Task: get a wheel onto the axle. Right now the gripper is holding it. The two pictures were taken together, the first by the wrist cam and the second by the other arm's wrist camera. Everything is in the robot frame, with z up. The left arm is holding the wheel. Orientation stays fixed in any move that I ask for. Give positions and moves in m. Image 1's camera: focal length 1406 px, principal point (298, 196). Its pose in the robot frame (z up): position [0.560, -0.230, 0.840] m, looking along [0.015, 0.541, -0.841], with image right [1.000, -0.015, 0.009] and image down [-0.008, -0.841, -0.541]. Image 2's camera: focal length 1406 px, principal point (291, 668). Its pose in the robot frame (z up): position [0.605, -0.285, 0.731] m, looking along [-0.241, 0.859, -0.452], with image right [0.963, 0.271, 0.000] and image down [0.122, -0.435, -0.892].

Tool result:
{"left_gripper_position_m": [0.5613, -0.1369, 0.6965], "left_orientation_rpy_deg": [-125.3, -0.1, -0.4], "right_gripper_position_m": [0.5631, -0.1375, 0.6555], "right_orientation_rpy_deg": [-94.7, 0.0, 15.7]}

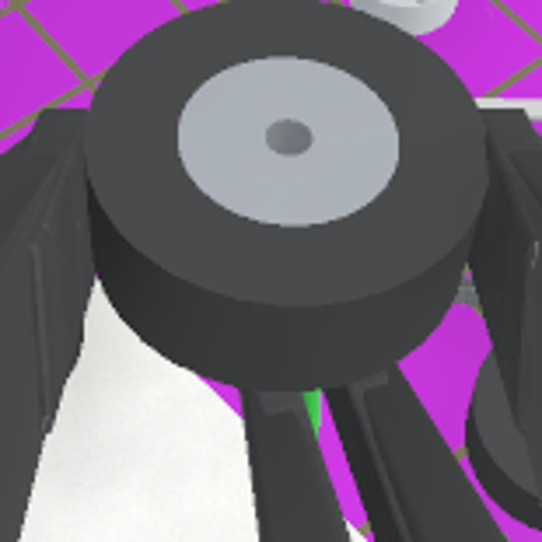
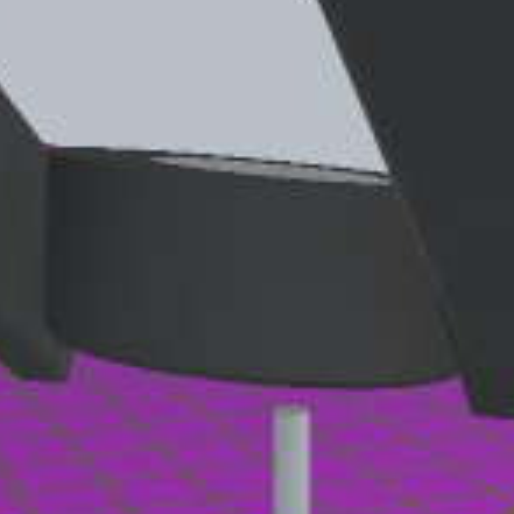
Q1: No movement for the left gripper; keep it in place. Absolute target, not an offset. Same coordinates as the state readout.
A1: [0.5613, -0.1369, 0.6965]

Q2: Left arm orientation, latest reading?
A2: [-125.3, -0.1, -0.4]
